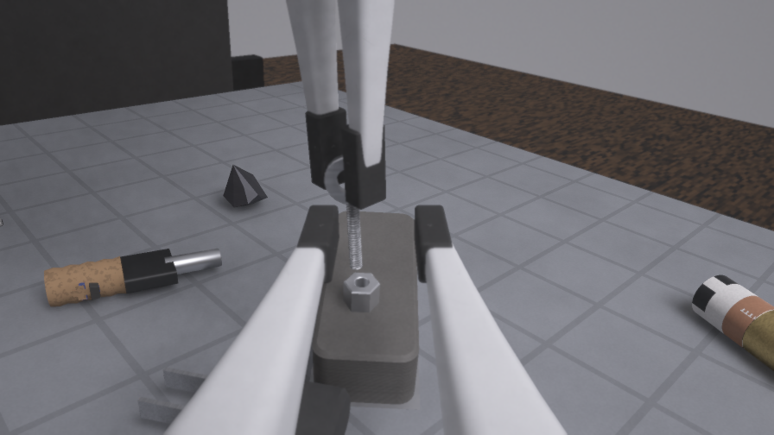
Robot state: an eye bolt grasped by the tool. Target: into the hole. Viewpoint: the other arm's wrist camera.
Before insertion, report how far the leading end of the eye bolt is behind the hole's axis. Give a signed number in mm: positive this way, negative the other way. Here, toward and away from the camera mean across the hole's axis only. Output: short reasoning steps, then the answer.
Leading end at (356, 266), hole at (361, 282)
Gap along the axis ≈ 4.1 mm
Pushed straight in, it lands at (355, 276)
Its miss has a component of 5.5 px away from the viewer
Scale that way ≈ 2.07 px/mm
Offset = 5.5 / 2.07 = 2.7 mm
So: 2.7

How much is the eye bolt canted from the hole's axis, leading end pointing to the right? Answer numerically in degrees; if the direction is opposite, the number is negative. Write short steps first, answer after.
Leading end at (356, 266)
20 mm back along its center line: (353, 210)
If it were straight, that would be at (357, 213)
The difference has a component of 4.3 px to the left
At about 3.4 px/mm, that's 4.3 / 3.4 = 1.3 mm
Its tail end leans asin(1.3 / 20) = 4° that way, so its leading end points to the right
So: 4
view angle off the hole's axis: 49°
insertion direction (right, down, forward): [-0.05, 0.83, 0.56]
